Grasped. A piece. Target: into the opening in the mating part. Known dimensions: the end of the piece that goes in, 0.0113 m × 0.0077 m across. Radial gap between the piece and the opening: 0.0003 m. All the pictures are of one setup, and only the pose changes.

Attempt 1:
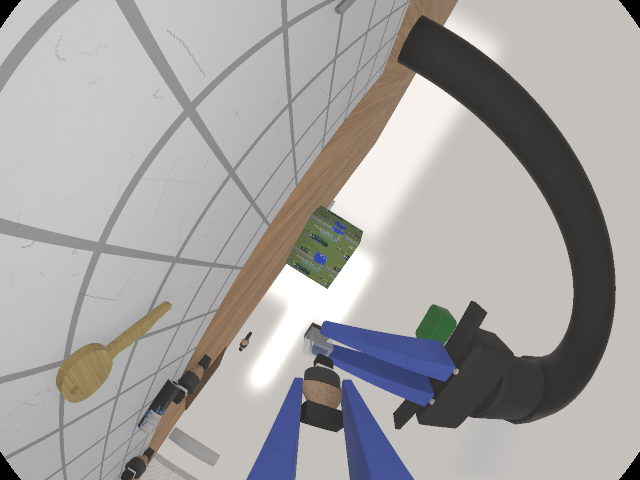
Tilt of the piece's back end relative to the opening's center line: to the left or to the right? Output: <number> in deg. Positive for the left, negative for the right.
1

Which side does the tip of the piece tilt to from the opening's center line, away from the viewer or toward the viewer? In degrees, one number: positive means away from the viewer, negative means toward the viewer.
-2

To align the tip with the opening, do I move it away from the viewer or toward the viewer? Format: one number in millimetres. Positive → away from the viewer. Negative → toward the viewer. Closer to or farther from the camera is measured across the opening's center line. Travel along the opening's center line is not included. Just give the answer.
4.4

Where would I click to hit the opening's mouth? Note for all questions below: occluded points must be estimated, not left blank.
[318, 351]

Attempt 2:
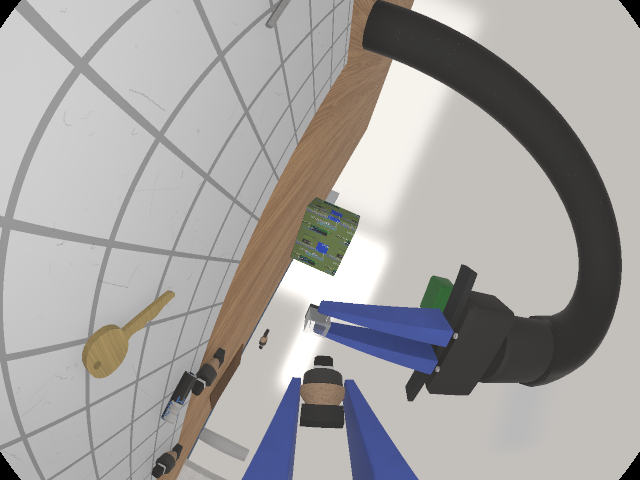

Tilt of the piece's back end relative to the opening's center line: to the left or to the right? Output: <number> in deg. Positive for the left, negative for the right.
1

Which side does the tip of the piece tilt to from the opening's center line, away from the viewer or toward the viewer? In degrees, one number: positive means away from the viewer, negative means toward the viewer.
1

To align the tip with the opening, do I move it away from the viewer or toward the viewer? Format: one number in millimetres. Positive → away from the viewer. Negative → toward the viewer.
-2.3

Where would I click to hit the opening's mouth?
[317, 328]

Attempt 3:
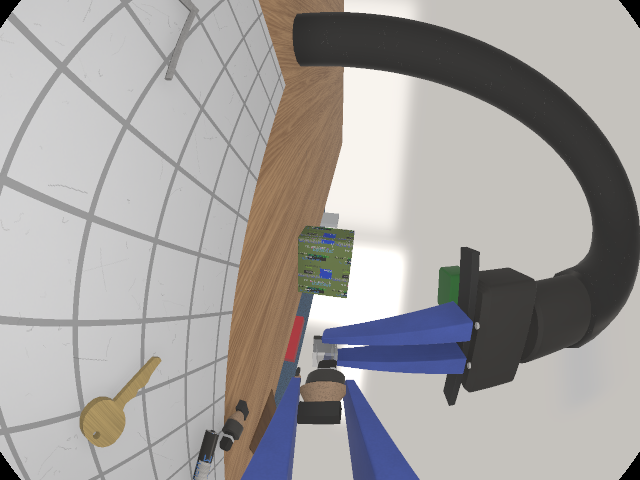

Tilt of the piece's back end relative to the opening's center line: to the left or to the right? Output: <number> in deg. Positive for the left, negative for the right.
8

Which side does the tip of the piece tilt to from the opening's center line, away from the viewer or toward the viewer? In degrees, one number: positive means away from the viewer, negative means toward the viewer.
3

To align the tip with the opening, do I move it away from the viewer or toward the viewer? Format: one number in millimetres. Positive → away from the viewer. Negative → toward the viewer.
4.8

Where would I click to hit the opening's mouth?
[324, 360]

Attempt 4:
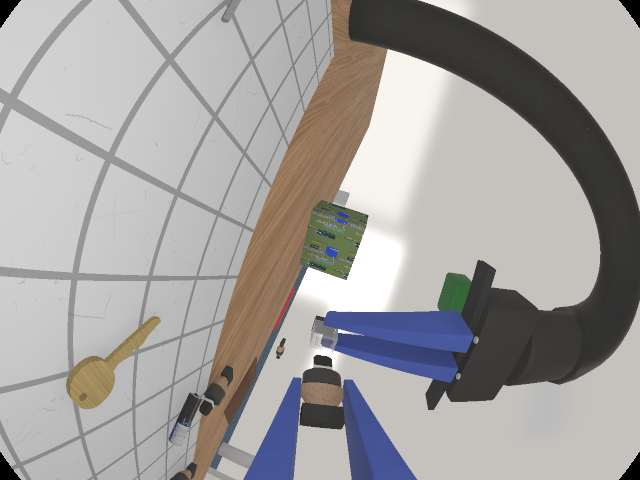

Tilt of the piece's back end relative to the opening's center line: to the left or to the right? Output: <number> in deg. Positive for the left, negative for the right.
-2

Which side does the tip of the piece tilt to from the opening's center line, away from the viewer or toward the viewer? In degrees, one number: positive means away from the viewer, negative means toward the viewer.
0

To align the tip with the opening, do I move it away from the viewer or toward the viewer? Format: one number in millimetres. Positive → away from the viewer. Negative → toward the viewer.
-1.5

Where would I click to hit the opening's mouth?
[323, 343]

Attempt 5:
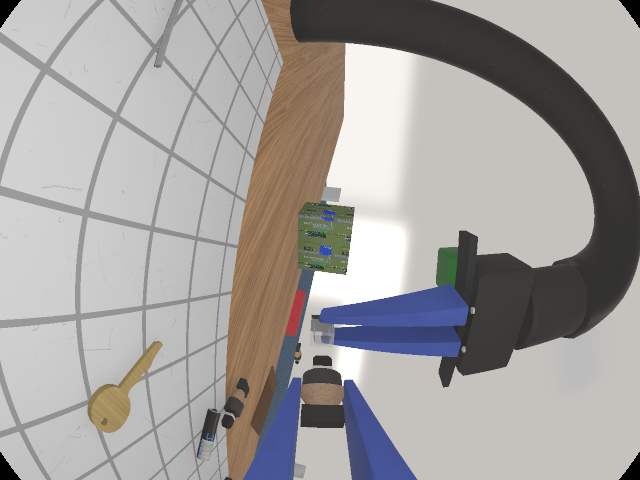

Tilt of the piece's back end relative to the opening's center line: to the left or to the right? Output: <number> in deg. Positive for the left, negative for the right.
0

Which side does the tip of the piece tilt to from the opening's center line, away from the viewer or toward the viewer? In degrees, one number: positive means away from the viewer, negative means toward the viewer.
0

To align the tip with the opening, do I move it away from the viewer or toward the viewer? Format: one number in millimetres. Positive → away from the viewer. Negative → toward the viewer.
0.0

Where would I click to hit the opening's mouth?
[321, 340]

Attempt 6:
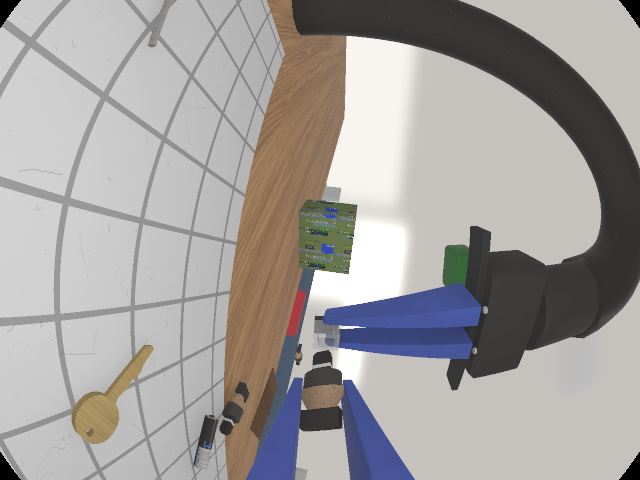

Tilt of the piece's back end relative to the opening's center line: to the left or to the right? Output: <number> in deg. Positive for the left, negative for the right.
3

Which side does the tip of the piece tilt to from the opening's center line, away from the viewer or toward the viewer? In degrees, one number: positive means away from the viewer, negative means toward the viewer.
-11

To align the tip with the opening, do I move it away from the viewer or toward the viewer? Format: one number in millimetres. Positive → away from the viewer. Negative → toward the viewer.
-0.5

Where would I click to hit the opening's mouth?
[326, 342]

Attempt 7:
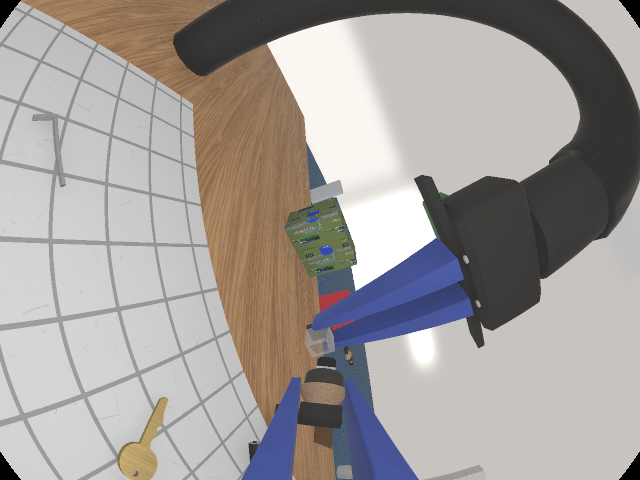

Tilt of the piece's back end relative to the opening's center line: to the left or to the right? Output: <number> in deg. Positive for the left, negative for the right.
5

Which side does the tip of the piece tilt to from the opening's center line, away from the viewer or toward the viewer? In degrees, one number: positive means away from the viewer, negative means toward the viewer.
3

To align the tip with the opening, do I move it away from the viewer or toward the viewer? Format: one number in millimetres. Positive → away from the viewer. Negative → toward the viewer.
-1.0

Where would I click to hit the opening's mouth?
[320, 347]

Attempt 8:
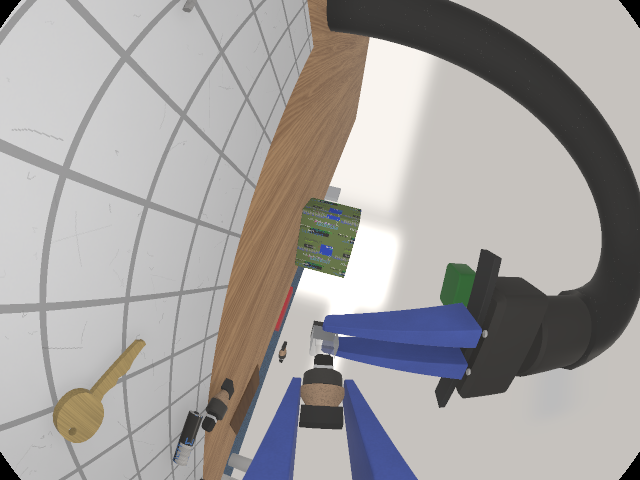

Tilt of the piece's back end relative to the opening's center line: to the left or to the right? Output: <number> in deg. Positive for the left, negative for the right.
2

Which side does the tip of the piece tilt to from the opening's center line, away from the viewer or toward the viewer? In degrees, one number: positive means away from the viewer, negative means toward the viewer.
-2

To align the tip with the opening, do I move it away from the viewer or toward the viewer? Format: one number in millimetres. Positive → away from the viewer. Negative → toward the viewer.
-2.7

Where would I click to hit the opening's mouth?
[324, 350]
